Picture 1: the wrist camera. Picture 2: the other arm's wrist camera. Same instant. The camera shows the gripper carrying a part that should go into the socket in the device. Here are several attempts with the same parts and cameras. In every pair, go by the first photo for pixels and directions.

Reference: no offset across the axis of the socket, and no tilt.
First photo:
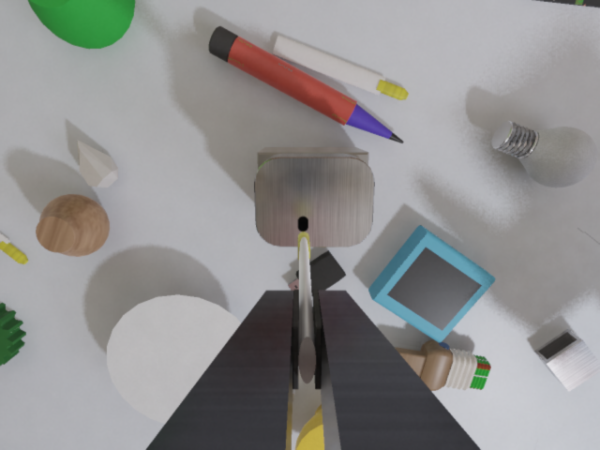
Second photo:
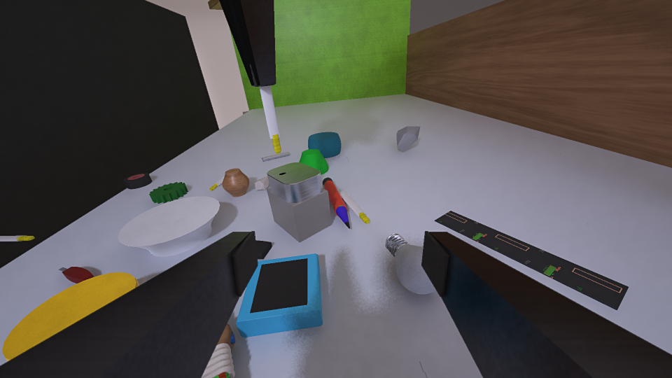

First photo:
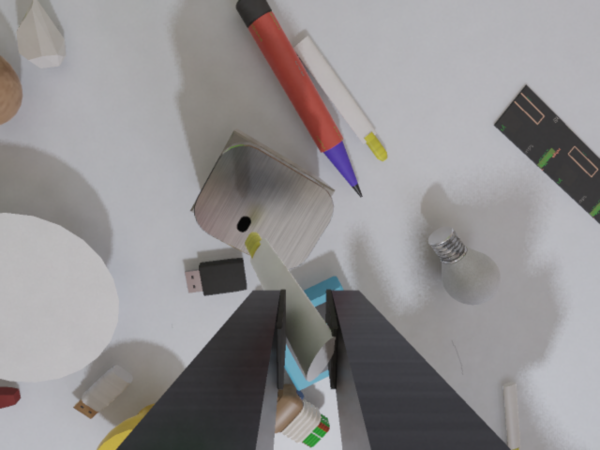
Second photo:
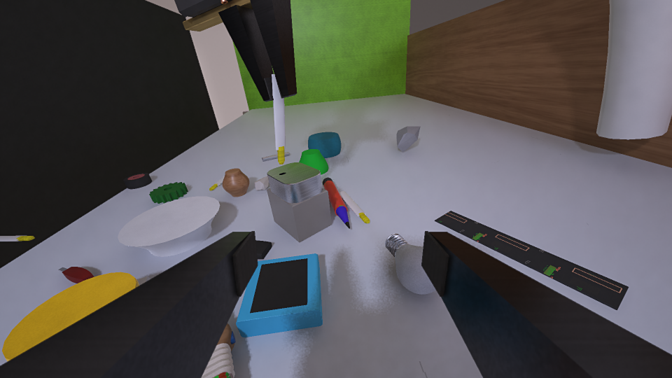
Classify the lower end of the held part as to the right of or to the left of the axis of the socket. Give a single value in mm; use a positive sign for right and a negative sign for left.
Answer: +3.0
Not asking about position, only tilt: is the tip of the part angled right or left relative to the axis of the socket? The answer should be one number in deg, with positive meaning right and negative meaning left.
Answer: -10
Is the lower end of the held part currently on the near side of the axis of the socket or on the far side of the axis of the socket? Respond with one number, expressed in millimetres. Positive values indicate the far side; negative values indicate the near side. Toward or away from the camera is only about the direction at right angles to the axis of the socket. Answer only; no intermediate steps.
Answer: +2.3
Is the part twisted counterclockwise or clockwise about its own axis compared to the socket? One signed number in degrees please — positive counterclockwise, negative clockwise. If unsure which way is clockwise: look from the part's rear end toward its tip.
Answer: -1
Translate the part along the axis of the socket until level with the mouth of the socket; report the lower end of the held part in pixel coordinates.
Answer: (250, 229)
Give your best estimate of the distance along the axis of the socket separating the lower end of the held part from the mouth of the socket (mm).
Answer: 12.0 mm

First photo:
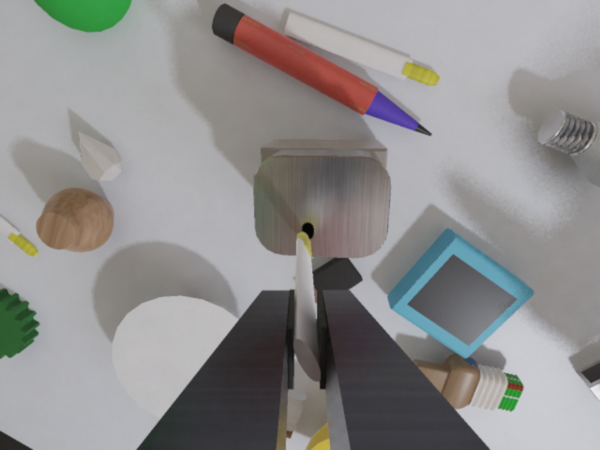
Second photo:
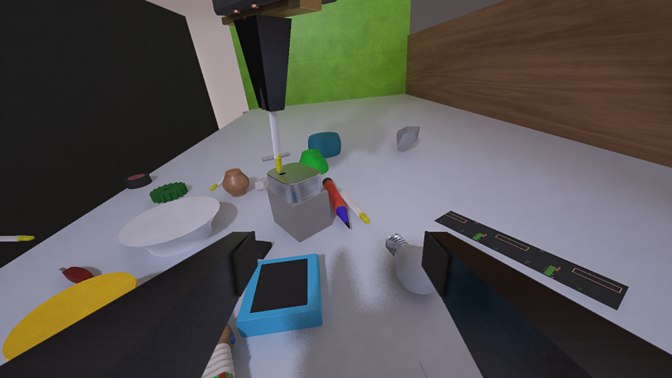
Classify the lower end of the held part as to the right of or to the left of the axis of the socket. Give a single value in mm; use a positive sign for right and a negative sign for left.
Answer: -1.1
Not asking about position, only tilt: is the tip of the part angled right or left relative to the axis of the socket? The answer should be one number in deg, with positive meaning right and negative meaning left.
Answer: -5
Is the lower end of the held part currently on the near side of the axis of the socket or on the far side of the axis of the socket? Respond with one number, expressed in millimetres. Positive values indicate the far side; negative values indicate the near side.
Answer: +2.5
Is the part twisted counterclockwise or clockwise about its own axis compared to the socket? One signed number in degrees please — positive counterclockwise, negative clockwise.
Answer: +25
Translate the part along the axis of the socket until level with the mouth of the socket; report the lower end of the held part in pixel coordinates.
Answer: (304, 235)
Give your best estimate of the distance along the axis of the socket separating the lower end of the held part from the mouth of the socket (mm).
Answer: 2.5 mm
